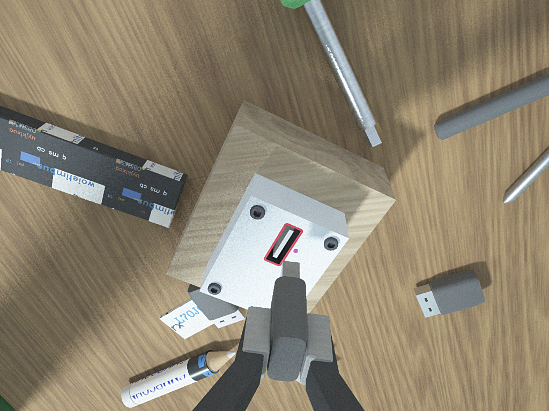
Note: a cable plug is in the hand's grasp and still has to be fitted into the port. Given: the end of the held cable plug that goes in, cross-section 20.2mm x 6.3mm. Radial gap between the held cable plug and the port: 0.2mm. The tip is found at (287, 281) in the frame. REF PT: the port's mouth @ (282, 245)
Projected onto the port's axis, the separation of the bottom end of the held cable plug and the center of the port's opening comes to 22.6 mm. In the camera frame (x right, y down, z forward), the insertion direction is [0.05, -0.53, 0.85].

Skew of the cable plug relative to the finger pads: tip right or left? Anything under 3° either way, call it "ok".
ok
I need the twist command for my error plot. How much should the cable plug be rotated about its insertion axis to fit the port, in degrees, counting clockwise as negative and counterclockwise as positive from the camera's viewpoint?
-19°
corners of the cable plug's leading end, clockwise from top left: (282, 260), (299, 262), (291, 301), (275, 299)
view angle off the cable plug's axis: 42°
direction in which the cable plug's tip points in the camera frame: [0.04, -0.53, 0.85]
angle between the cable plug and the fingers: 1°
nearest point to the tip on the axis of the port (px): (281, 281)
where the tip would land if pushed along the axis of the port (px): (288, 245)
